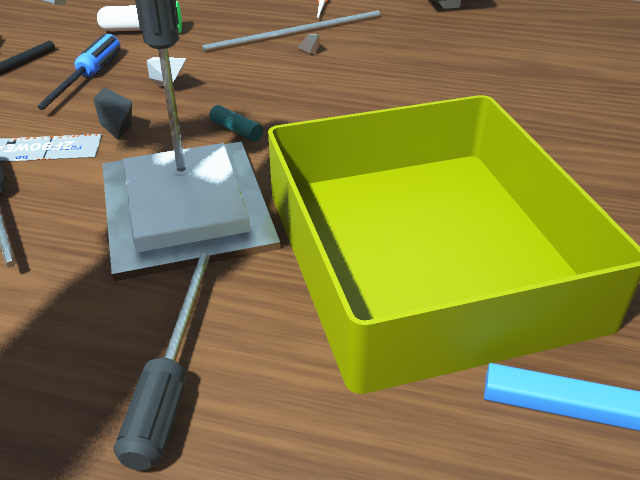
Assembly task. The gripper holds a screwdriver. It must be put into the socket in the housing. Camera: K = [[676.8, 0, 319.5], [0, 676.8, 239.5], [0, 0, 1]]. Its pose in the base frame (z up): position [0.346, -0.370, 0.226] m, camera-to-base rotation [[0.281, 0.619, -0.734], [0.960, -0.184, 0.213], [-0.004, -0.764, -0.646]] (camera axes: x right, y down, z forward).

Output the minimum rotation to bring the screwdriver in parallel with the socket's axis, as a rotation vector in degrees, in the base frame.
[1, 4, 0]

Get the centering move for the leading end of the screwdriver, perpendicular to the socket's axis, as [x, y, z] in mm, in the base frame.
[0.1, 0.0, 0.0]

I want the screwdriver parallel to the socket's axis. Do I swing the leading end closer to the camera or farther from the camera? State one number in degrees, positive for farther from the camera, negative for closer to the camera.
4

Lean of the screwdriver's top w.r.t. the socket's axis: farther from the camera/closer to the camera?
Farther

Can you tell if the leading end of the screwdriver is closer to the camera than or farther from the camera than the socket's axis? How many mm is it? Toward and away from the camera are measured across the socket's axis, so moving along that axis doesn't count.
0.1 mm farther

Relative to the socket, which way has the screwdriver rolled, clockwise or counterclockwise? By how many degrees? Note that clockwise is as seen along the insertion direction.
Unclear from this view: somewhere between 34 deg clockwise and 14 deg counterclockwise. I'd look again from closer, or from another side.

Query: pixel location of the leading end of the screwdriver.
(180, 166)

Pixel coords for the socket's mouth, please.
(181, 169)

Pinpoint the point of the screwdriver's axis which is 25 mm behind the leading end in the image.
(175, 128)

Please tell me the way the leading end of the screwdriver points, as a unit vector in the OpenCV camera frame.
[0.01, 0.81, 0.59]

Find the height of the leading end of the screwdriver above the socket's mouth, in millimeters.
1.8

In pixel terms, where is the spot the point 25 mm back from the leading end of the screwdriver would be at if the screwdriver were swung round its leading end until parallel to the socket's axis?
(174, 130)

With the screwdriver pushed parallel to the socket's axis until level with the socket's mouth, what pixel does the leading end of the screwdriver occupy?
(181, 168)
